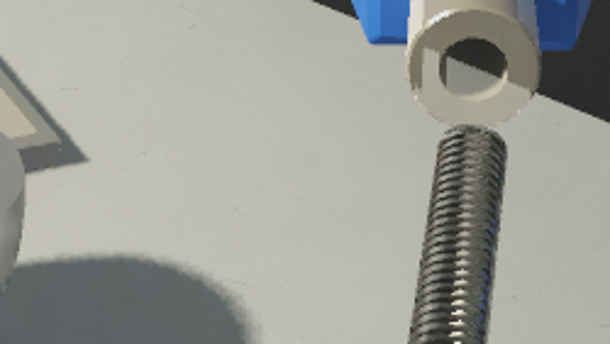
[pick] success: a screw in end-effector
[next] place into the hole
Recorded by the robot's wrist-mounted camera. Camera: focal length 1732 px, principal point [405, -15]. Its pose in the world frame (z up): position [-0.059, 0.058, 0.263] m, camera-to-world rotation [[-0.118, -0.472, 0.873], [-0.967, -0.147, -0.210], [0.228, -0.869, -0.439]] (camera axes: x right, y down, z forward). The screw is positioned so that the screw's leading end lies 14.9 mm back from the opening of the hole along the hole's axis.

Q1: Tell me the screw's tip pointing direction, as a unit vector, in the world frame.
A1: [0.95, -0.18, 0.26]

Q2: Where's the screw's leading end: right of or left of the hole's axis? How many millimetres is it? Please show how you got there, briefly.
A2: Tip at [473, 147], hole at [473, 69]
Gap along the axis ≈ 14.9 mm
Pushed straight in, it lands at [472, 91]
Its miss has a component of 1.3 px left
Scale that way ≈ 8.4 px/mm
Offset = 1.3 / 8.4 = 0.2 mm
=> 0.2 mm left

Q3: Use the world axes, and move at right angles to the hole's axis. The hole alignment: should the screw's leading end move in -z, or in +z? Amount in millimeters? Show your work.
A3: Move right ≈ 0.2 mm, along [-0.14, -0.96, 0.26]
Move away from the camera ≈ -2.8 mm, along [-0.13, -0.24, -0.96]
z: 0.2 × 0.26 + -2.8 × -0.96 = 2.7 mm
=> 2.7 mm +z

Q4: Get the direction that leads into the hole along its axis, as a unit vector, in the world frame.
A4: [0.98, -0.17, -0.09]

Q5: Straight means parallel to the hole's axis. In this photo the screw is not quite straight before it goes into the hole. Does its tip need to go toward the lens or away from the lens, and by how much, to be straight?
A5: Away from the lens, 19°

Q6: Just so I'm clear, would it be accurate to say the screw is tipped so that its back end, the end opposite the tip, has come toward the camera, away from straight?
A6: No

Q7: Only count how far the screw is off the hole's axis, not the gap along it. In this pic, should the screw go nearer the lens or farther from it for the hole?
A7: Nearer

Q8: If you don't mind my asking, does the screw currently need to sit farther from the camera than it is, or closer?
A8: closer

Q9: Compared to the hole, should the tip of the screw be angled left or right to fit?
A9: Left.

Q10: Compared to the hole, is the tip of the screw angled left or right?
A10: Right.

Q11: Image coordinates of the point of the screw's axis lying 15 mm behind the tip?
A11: [459, 250]

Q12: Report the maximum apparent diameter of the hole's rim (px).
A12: 69

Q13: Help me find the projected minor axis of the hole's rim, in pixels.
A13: 63

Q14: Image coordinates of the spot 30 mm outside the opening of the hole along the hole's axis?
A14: [475, 188]

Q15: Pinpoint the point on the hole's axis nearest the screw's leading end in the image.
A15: [474, 124]

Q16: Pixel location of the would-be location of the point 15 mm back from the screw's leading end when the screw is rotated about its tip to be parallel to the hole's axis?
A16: [473, 212]
